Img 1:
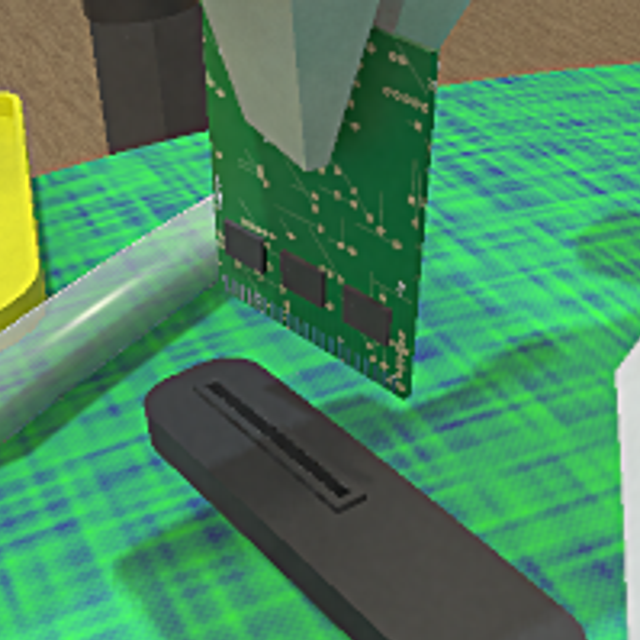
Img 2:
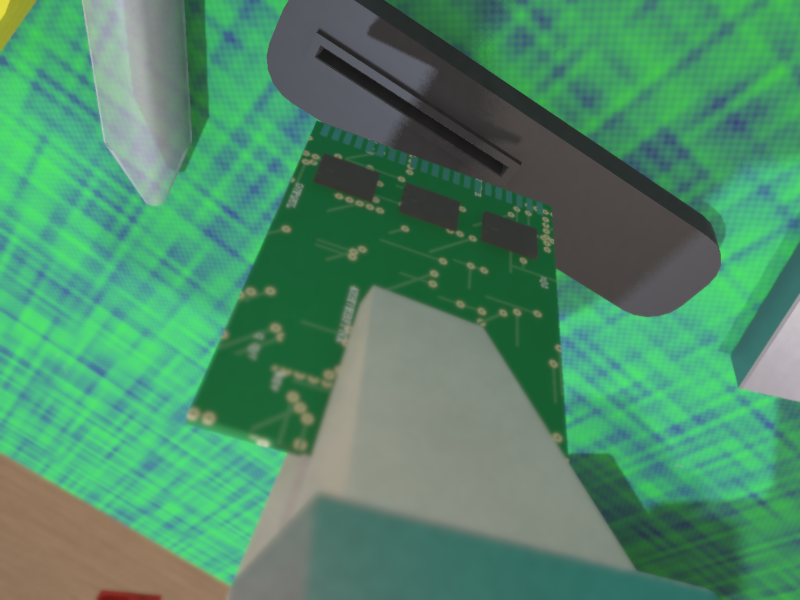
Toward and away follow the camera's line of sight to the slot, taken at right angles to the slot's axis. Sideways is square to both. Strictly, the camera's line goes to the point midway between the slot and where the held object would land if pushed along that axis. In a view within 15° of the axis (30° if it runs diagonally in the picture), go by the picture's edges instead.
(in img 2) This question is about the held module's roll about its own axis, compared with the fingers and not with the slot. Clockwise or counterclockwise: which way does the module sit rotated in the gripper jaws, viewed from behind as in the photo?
Counterclockwise
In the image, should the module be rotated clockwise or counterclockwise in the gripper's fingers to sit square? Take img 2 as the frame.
clockwise
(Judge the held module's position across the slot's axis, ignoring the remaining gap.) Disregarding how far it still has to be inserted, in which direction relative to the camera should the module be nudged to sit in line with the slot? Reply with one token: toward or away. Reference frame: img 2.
away
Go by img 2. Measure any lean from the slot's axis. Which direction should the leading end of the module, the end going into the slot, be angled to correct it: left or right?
right
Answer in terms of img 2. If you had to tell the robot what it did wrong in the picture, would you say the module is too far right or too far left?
I'd say it's too far right.
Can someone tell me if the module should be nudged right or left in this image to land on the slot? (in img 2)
It should be nudged left.
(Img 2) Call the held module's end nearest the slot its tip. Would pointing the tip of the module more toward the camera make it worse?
Yes
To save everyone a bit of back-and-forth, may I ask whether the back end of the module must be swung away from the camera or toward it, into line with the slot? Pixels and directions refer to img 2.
Toward
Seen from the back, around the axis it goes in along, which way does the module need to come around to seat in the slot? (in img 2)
Clockwise
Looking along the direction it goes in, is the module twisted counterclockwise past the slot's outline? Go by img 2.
Yes.
